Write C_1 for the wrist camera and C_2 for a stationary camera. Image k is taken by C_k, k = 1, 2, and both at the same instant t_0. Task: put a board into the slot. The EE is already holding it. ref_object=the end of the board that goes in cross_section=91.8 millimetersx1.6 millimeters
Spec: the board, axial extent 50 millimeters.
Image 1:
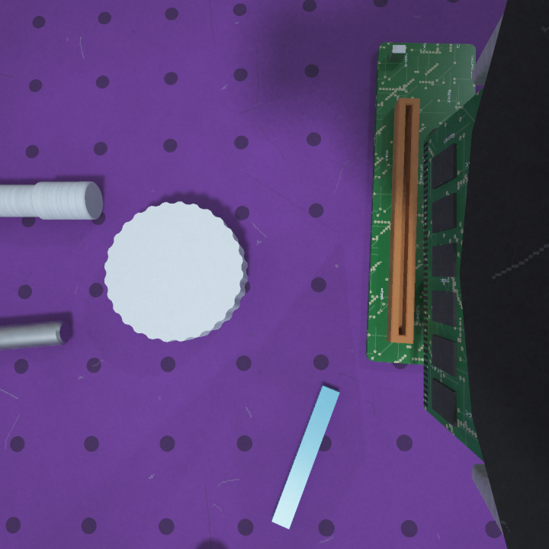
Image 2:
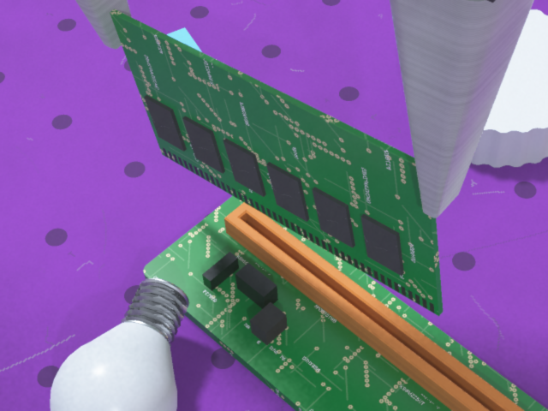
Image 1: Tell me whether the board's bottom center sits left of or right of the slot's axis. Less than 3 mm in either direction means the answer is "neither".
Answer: neither
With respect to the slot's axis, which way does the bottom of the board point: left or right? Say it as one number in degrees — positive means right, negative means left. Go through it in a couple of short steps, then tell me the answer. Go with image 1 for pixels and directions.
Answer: Bottom at (425, 274)
20 mm back along its center line: (451, 274)
If it were straight, that would be at (447, 267)
The difference has a component of 3.9 px right
At about 3.49 px/mm, that's 3.9 / 3.49 = 1.1 mm
Its rear end leans asin(1.1 / 20) = 3° that way, so its bottom points left
Answer: -3
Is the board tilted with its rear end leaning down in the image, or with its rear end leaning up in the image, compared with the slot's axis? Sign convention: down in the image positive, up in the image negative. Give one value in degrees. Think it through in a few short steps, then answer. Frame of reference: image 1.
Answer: Bottom at (425, 274)
20 mm back along its center line: (451, 274)
If it were straight, that would be at (447, 267)
The difference has a component of 7.4 px down in the image
At about 3.39 px/mm, that's 7.4 / 3.39 = 2.2 mm
Its rear end leans asin(2.2 / 20) = 6° that way, so its bottom points up in the image
Answer: +6
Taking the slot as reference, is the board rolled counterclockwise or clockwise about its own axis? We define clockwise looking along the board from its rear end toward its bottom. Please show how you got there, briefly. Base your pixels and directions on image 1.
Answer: Across its bottom, its midline runs from (425, 401) to (425, 147)
Matched to the slot, that would run from (417, 400) to (433, 148)
So it's rolled about 4° counterclockwise
Answer: counterclockwise
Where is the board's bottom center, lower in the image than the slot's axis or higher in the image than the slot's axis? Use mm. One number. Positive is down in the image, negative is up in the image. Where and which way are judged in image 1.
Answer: +24.9
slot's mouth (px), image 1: (405, 216)
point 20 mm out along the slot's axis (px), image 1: (422, 201)
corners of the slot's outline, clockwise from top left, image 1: (405, 107), (412, 107), (406, 331), (399, 331)
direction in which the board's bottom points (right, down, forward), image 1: [0.00, 0.00, 1.00]
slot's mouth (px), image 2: (370, 312)
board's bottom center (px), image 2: (290, 226)
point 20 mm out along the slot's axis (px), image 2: (372, 266)
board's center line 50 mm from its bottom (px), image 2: (254, 81)
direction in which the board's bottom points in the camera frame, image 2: [0.16, 0.63, 0.76]
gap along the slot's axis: 16.5 mm
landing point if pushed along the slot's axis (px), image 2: (292, 264)
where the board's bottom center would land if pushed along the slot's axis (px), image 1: (411, 279)
